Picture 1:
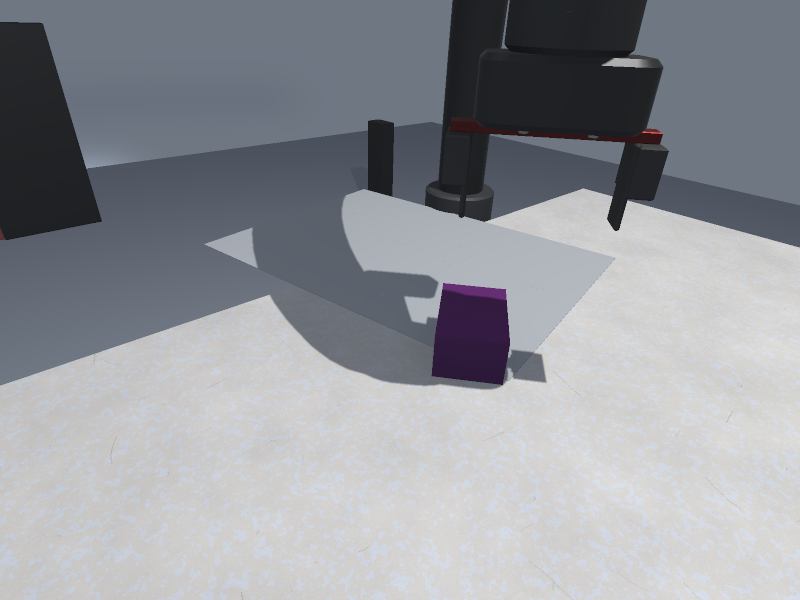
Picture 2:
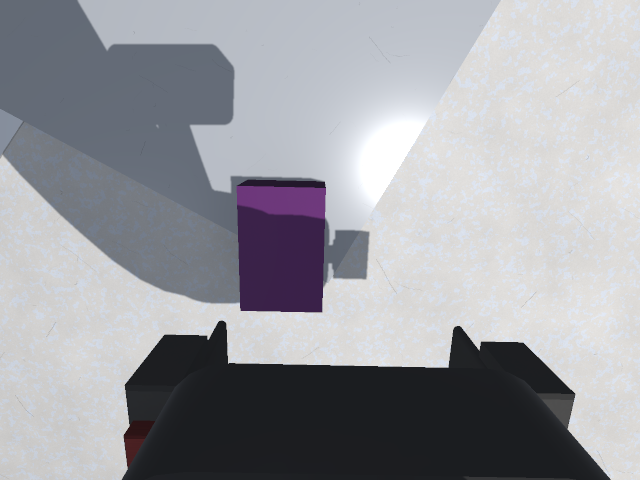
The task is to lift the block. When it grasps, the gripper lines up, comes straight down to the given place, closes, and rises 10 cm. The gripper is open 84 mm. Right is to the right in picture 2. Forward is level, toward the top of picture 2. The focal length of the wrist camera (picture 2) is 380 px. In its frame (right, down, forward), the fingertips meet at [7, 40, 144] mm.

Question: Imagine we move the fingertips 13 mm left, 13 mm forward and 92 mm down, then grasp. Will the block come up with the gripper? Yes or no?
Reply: Yes

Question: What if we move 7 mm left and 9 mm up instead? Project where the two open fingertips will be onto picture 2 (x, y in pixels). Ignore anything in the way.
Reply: [200, 356] and [437, 361]

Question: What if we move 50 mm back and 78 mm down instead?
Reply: [262, 350] and [400, 353]

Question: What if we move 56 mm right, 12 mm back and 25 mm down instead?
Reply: [367, 338] and [552, 342]

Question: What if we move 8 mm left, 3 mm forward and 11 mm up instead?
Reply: [197, 350] and [438, 355]
